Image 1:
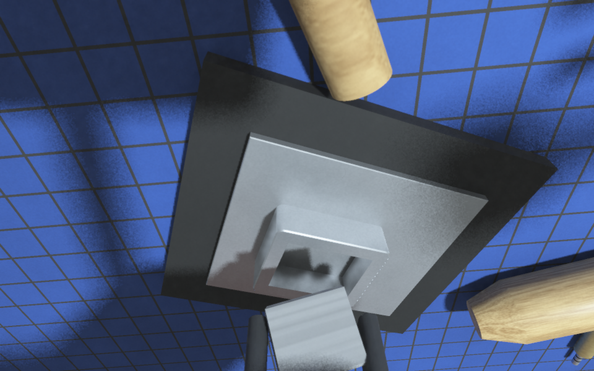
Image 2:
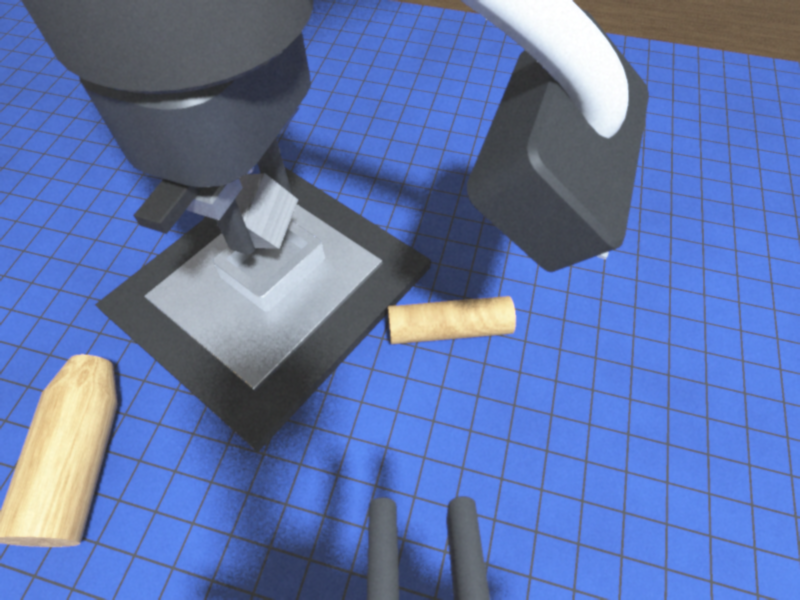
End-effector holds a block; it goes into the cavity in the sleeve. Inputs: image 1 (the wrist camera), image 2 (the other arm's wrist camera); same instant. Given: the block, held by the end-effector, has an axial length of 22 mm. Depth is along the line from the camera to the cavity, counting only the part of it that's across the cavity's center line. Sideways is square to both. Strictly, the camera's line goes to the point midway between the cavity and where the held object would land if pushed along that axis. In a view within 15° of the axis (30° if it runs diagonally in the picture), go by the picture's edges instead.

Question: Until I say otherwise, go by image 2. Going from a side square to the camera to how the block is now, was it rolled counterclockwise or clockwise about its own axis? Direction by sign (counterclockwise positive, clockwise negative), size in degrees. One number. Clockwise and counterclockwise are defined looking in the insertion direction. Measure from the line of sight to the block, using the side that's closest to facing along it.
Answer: 23
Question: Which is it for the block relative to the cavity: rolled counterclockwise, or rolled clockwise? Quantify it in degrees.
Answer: 18 deg counterclockwise
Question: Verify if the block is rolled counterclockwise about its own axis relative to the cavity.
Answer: yes
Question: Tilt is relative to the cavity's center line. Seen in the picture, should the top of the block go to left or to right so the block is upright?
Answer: right
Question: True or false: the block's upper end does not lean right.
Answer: true
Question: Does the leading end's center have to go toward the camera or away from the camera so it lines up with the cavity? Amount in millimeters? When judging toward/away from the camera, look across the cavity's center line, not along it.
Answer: 2.2 mm toward
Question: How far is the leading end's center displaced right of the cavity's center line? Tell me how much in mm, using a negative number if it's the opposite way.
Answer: 7.3
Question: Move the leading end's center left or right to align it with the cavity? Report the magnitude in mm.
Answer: 7.3 mm left
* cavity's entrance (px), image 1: [319, 273]
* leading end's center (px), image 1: [301, 299]
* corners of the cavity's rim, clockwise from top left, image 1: [288, 242], [372, 260], [345, 299], [268, 285]
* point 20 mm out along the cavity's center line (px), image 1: [324, 328]
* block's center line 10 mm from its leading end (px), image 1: [311, 333]
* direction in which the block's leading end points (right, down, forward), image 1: [-0.27, -0.88, 0.39]
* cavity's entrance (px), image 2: [267, 250]
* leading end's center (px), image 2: [276, 224]
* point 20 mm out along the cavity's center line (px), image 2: [257, 222]
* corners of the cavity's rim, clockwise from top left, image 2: [225, 259], [273, 218], [308, 242], [261, 285]
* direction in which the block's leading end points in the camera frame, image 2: [0.51, 0.38, 0.77]
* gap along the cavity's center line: 12.7 mm
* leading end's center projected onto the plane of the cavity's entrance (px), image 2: [282, 242]
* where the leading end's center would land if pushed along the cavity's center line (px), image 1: [300, 266]
